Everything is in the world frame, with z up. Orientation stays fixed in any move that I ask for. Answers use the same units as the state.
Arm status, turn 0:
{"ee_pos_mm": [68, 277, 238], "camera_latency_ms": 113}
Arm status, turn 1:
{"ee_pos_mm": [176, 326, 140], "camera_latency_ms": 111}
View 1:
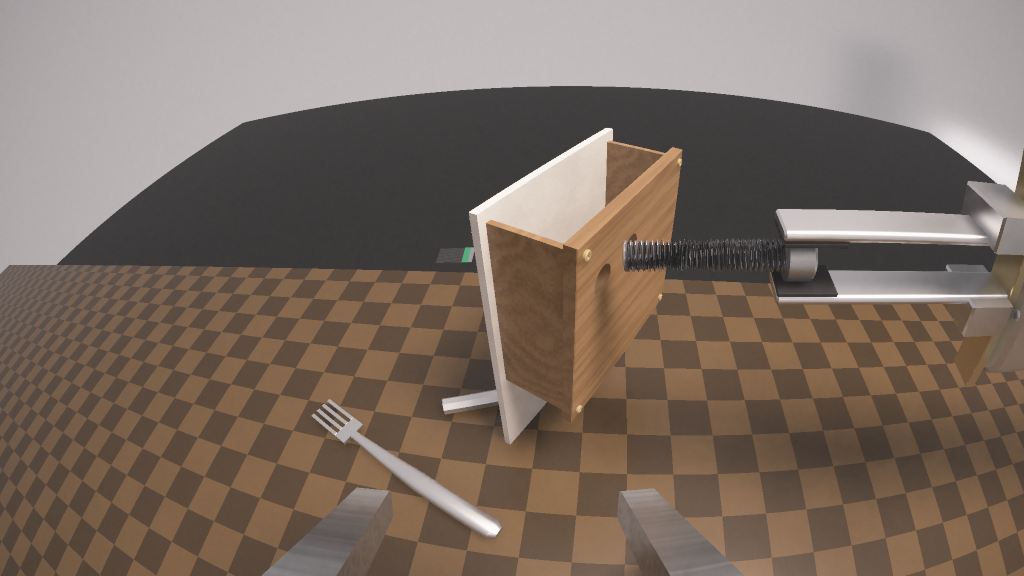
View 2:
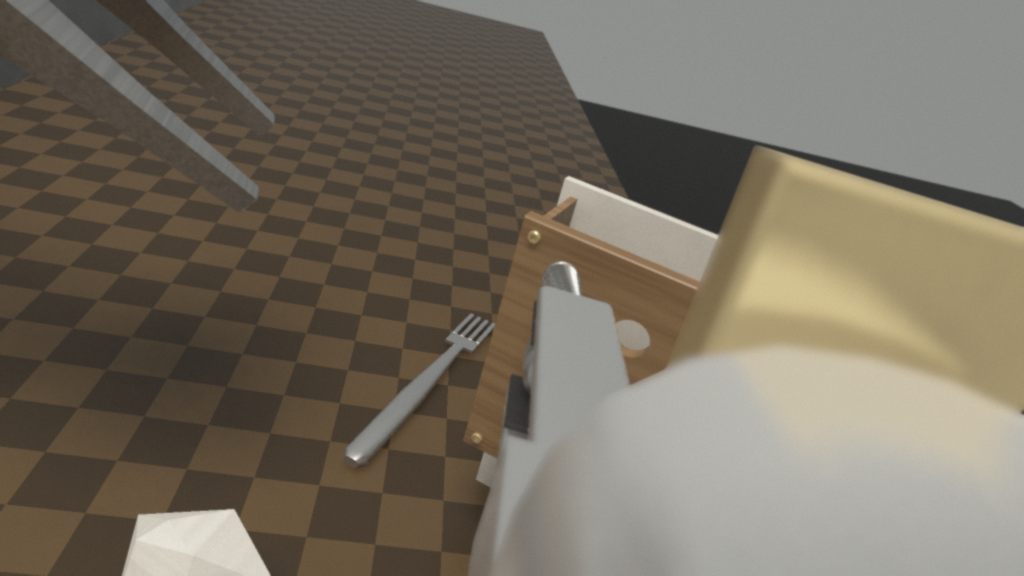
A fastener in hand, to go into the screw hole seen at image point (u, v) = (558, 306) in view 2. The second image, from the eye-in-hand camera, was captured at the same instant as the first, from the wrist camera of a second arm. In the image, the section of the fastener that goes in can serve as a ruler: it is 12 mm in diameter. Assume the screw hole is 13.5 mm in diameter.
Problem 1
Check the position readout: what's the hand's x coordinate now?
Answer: 176
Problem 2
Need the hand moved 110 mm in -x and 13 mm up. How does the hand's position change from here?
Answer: [-110, 0, 13]
